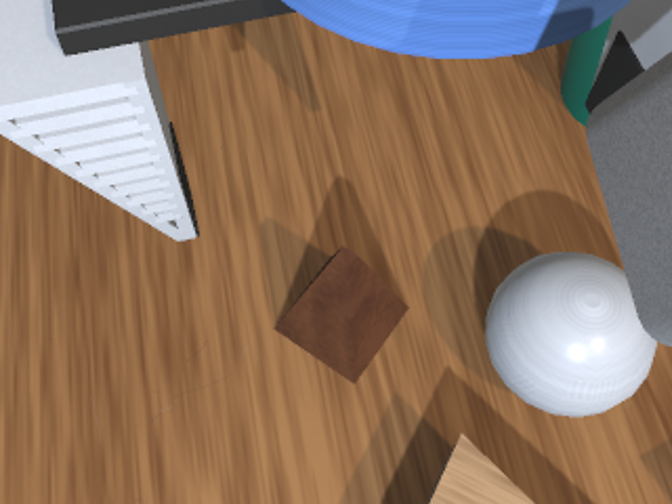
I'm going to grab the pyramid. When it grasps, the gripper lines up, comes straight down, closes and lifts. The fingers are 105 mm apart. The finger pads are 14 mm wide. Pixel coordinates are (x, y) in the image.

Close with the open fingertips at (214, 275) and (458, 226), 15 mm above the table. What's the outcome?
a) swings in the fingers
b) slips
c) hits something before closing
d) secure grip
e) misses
b
